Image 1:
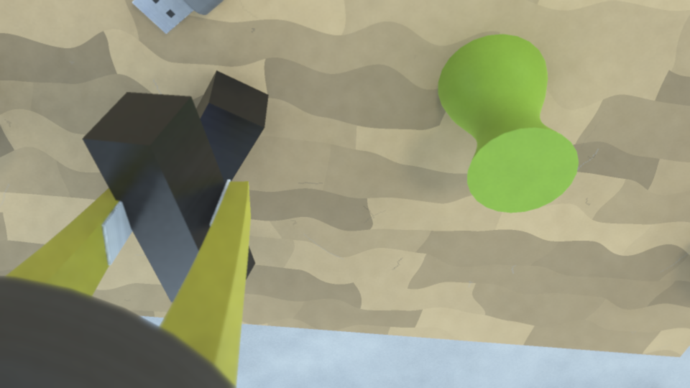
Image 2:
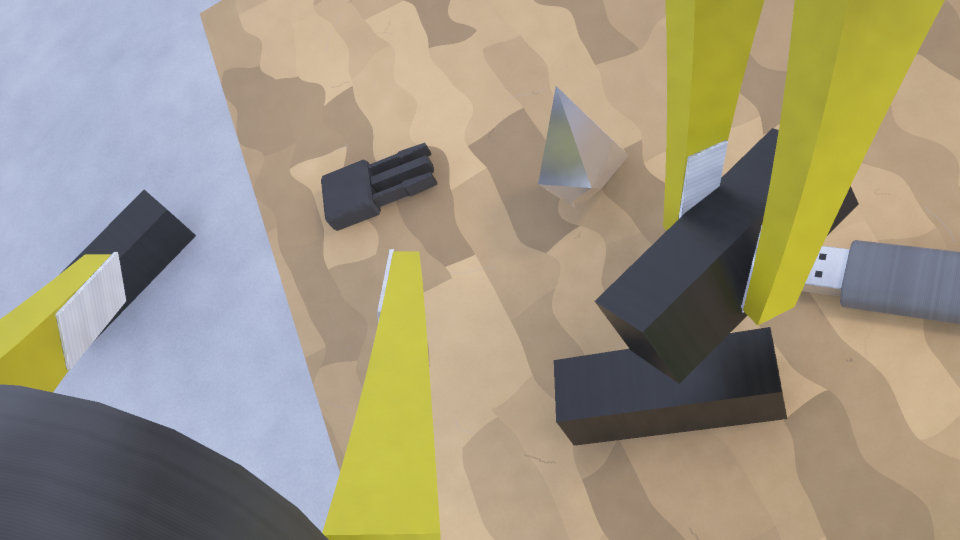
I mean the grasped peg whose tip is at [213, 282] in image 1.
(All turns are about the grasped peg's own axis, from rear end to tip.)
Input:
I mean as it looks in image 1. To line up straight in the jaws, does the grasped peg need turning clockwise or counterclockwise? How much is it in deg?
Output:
Counterclockwise, 20.7°
